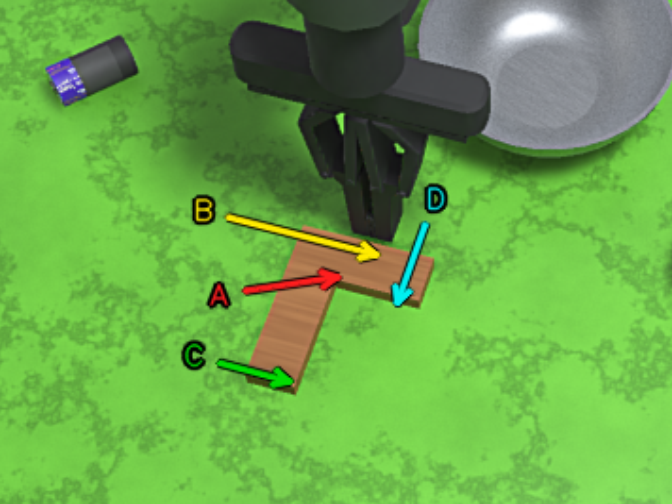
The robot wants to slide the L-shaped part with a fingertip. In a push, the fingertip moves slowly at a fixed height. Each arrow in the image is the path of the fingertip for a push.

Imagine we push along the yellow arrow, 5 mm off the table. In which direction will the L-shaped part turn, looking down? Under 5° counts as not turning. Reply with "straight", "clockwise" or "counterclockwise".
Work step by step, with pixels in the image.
The push goes from (228, 217) to (376, 254).
In the image, it goes mostly right.
The center of mass is at (328, 296).
The push's line passes above the center of mass.
Pushing right, above the center of mass, turns it clockwise.
Answer: clockwise
